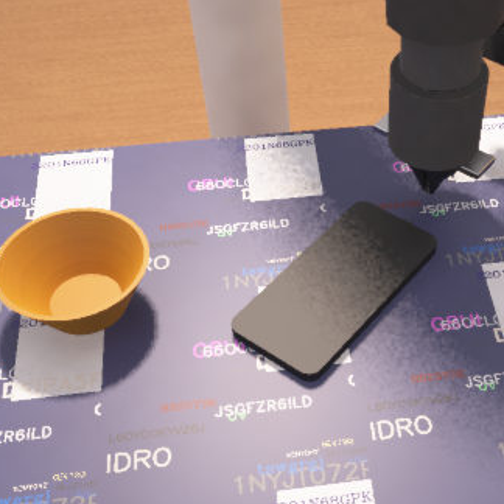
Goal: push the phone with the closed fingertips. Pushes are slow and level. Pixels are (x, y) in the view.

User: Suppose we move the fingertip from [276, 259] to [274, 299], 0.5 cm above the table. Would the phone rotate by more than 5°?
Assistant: Yes
